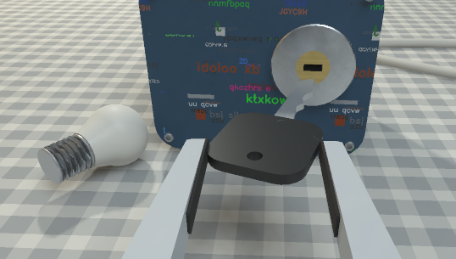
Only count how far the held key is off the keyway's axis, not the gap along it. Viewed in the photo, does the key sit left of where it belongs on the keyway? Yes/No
Yes
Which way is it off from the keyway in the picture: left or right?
Left
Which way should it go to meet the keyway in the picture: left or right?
Right
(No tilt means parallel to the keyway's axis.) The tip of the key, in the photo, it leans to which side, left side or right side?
right
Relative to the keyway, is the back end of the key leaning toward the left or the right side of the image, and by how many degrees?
Toward the left side, 17 degrees
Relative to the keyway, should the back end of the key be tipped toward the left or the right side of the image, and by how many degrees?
Toward the right side, 17 degrees
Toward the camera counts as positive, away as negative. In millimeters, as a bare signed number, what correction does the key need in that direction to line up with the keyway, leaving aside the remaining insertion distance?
0.7
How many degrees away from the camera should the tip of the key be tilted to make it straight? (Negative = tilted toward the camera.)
2°
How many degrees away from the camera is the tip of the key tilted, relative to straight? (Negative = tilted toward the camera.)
-2°
